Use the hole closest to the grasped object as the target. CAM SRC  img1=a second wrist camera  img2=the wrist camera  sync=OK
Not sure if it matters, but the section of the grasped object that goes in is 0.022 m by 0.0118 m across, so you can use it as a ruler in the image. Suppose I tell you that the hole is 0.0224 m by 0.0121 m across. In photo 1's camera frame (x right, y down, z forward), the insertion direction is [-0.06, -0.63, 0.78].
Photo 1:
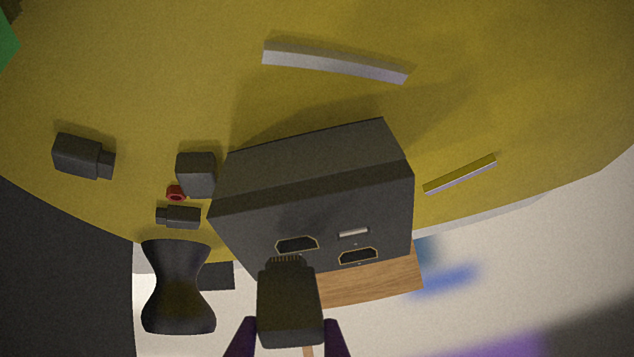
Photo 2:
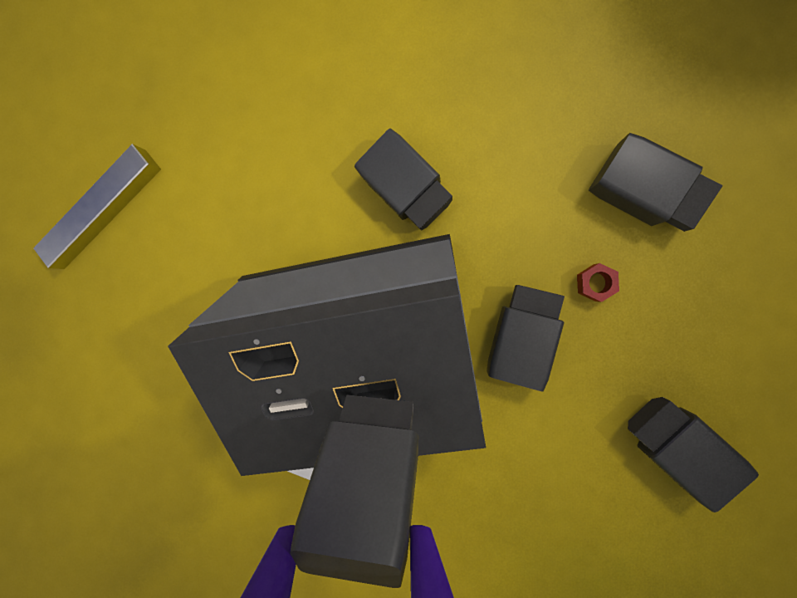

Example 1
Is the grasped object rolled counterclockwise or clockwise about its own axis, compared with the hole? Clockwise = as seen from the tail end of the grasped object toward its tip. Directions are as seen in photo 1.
Clockwise
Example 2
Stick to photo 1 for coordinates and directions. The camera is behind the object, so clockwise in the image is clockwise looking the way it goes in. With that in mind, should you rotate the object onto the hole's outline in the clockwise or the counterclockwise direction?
Rotate it in the counterclockwise direction.
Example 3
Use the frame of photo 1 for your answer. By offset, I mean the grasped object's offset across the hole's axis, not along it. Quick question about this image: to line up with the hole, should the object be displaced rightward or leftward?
It should be displaced rightward.
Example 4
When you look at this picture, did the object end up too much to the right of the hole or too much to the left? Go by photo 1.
left
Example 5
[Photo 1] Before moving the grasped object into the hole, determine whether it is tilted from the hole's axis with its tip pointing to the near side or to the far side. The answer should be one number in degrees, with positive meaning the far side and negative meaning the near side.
+13
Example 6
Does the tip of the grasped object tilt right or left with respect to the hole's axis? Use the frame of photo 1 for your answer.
Left
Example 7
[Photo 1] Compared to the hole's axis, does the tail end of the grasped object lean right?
Yes
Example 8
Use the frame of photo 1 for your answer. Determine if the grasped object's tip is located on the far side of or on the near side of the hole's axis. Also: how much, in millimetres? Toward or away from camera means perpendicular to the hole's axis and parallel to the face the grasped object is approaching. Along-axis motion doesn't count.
Far side, 4.1 mm
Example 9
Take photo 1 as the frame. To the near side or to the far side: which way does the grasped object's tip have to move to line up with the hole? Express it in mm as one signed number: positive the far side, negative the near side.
-4.1
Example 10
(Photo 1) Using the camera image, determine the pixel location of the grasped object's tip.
[285, 263]
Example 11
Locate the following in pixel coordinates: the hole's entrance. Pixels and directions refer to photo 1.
[295, 244]
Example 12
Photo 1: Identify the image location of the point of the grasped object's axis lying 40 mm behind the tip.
[290, 327]
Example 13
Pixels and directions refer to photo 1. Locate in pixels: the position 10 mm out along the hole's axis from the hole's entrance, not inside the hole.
[295, 260]
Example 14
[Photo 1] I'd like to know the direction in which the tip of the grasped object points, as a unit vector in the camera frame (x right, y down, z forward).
[-0.14, -0.43, 0.89]
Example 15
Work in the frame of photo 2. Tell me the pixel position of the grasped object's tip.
[380, 408]
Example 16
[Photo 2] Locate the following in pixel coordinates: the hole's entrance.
[368, 397]
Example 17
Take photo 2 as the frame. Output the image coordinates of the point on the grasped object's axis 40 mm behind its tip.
[352, 542]
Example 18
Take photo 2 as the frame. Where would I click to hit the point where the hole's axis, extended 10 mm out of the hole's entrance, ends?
[364, 417]
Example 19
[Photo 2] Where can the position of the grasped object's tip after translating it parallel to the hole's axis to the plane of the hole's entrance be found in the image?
[383, 390]
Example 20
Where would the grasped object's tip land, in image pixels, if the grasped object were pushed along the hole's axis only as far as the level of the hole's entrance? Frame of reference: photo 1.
[286, 249]
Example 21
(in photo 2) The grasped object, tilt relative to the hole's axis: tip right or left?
Right
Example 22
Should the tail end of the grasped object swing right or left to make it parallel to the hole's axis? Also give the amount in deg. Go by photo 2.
Right, 3°
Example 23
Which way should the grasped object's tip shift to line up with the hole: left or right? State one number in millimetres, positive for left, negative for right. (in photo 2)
+4.9
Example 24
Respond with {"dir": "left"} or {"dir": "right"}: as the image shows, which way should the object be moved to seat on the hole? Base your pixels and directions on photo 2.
{"dir": "left"}
